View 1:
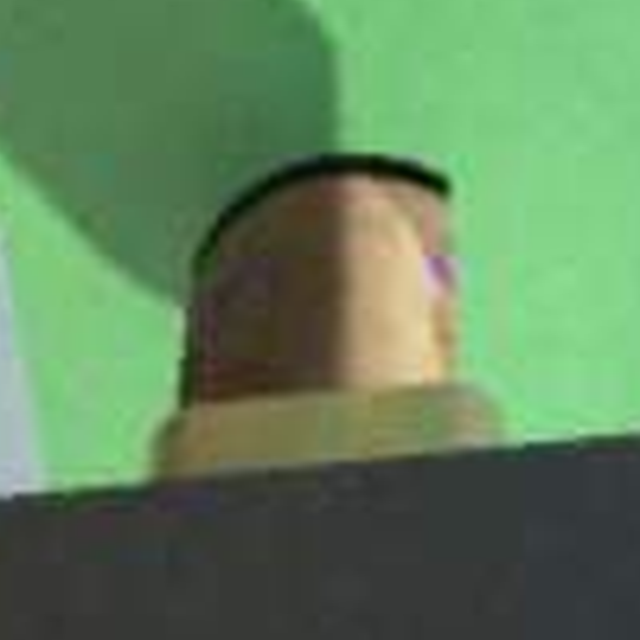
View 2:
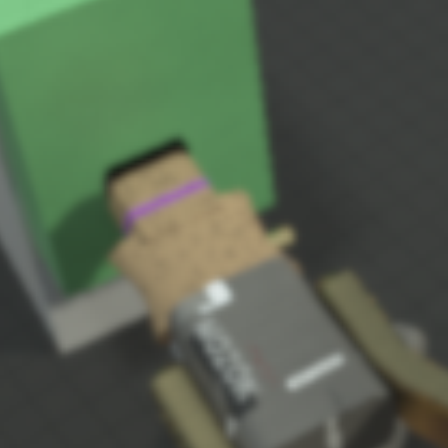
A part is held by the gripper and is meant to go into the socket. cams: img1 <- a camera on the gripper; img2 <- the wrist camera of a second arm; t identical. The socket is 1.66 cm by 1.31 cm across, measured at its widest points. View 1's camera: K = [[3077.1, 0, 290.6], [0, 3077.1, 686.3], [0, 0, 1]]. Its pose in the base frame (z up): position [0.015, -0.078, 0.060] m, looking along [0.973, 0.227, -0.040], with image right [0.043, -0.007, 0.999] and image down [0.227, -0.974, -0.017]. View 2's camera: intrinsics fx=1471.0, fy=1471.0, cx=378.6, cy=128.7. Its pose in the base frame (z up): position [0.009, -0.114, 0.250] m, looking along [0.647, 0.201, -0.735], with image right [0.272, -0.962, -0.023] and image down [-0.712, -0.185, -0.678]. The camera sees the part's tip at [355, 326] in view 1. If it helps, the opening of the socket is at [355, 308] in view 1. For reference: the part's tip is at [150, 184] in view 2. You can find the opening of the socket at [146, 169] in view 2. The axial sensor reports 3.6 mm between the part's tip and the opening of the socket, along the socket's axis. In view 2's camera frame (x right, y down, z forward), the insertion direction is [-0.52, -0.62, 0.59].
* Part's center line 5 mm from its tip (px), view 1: [354, 375]
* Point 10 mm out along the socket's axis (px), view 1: [354, 406]
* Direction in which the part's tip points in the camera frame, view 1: [0.02, -0.56, 0.83]
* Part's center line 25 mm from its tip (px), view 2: [216, 283]
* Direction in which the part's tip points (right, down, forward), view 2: [-0.52, -0.62, 0.59]
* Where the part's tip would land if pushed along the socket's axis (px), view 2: [142, 171]
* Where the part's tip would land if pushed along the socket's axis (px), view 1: [355, 292]

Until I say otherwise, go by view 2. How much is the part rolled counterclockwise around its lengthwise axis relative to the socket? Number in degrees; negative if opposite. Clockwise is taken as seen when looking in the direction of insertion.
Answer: 0

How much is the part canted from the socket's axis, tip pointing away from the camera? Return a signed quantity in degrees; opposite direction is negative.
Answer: 0

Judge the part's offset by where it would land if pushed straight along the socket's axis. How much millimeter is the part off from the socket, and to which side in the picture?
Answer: 1 mm to the left
